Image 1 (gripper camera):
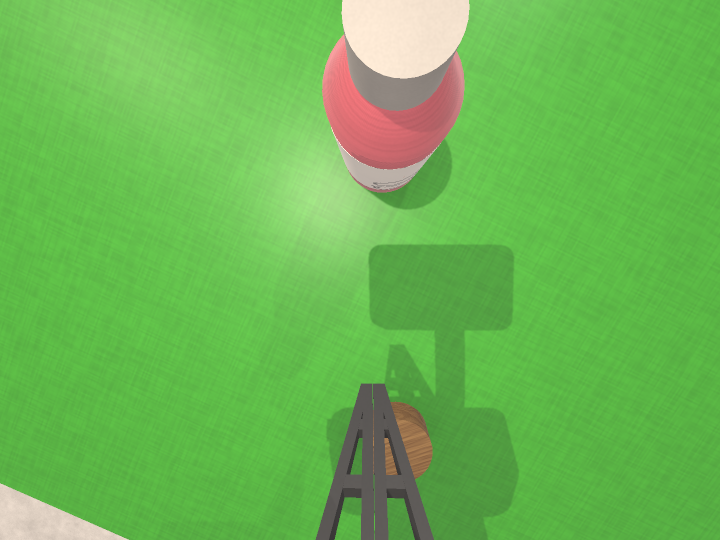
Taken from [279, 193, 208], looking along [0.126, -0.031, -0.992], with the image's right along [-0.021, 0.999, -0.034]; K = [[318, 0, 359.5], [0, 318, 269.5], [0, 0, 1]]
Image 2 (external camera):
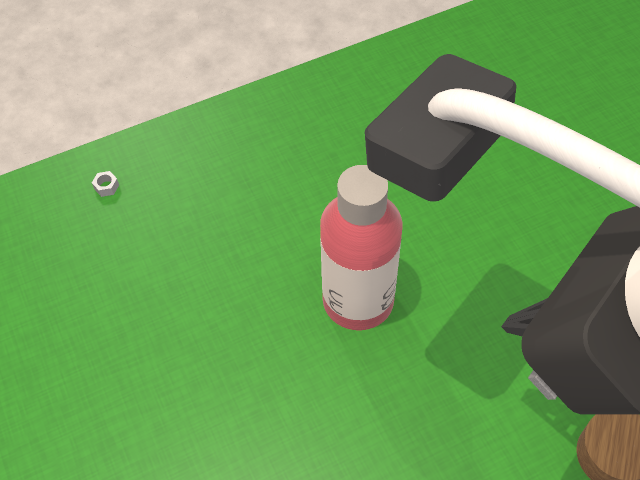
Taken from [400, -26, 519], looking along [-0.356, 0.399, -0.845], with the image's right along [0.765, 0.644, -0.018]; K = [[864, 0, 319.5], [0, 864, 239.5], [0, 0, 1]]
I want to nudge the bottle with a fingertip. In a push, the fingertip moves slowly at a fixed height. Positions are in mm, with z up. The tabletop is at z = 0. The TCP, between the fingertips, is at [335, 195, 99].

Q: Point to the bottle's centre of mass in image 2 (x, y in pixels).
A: [360, 255]
